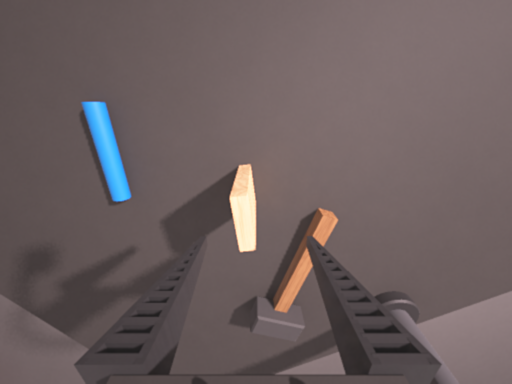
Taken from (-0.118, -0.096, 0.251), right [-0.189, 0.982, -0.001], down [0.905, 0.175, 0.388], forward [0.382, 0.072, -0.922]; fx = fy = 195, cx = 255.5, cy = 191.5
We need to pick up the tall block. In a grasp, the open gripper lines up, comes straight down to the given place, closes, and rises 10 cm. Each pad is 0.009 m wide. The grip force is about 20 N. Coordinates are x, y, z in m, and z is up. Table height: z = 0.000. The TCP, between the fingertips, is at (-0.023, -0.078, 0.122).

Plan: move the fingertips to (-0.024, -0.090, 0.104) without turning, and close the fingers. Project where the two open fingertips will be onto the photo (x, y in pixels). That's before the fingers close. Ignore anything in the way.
(198, 224) and (288, 224)

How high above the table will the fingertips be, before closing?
0.104 m

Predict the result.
The fingers miss it, and close on air.

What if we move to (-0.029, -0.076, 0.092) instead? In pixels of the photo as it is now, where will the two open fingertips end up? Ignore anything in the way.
(216, 216) and (302, 215)

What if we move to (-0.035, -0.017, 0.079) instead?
(278, 214) and (357, 214)
